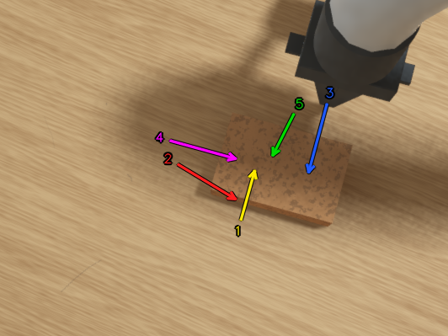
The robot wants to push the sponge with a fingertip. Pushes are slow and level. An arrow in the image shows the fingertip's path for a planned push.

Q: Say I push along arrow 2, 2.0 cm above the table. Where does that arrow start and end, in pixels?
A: From [178, 164] to [235, 199]

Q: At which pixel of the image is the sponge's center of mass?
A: [280, 170]

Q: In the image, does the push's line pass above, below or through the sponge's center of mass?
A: Below it

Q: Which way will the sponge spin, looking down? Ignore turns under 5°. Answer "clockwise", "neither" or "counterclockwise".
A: counterclockwise
